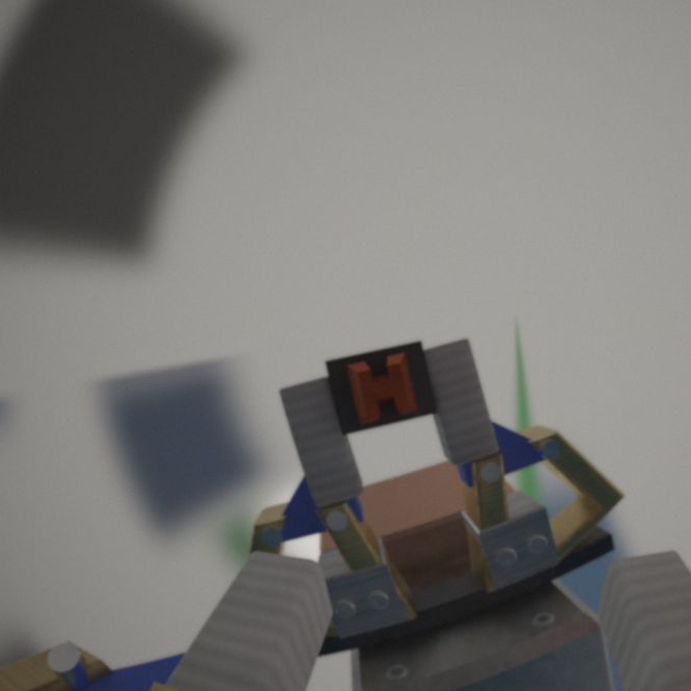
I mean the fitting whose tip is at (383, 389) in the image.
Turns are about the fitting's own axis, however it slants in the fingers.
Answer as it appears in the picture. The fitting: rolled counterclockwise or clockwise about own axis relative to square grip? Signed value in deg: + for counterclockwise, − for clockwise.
-3
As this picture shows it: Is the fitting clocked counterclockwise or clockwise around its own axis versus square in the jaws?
clockwise
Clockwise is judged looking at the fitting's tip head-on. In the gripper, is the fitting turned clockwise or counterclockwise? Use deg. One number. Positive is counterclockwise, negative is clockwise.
-3
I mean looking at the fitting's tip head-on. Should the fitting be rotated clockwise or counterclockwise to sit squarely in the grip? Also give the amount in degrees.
counterclockwise, 3°
